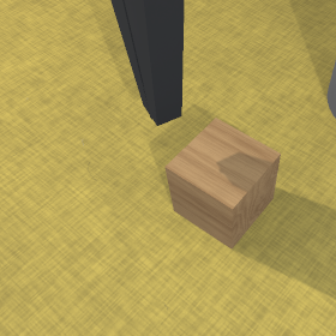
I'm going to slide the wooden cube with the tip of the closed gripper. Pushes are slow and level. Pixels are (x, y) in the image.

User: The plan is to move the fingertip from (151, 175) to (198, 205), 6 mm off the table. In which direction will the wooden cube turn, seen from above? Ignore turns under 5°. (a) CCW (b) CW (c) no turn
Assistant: a
